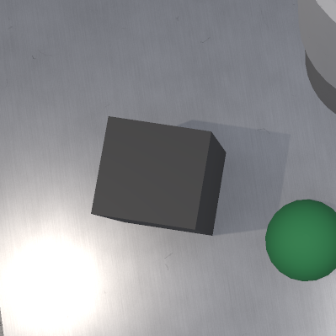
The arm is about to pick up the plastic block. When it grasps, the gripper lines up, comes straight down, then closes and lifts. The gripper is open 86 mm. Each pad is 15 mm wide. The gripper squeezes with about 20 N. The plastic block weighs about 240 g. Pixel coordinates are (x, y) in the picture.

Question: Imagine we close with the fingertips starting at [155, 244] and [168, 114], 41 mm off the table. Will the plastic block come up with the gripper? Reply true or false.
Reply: true
